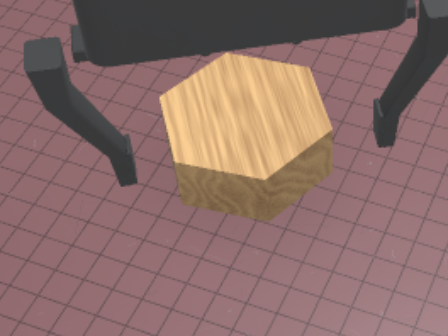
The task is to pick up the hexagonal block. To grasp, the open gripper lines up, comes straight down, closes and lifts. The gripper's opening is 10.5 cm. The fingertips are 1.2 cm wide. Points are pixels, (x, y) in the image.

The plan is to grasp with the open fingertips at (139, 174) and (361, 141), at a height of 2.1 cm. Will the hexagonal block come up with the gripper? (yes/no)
yes
